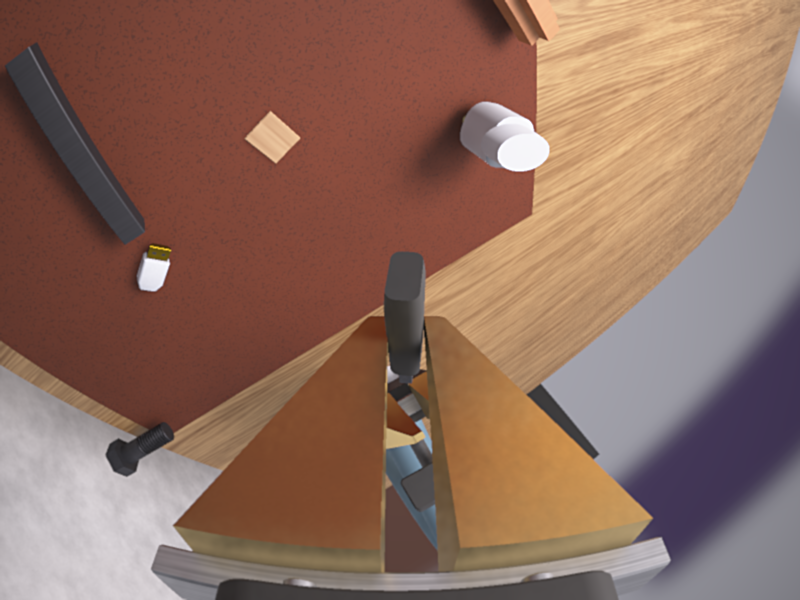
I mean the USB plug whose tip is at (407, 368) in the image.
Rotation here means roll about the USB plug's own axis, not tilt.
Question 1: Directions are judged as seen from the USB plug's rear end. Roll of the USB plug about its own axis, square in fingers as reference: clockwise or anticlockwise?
Clockwise
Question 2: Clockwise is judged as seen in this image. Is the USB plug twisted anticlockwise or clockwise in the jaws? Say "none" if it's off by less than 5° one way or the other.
Clockwise
